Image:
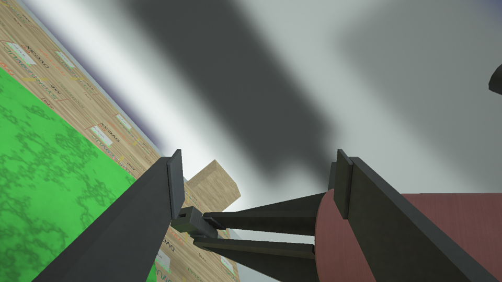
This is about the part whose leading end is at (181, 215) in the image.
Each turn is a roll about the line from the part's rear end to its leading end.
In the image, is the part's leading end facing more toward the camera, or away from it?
toward
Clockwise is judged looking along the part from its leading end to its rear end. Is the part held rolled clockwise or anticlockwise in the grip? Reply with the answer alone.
anticlockwise
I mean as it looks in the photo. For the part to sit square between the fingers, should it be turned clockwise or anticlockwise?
clockwise
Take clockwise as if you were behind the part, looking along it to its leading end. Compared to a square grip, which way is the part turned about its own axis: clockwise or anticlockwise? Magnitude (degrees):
13° clockwise
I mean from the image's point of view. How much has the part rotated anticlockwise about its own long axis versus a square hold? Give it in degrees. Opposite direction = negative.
13
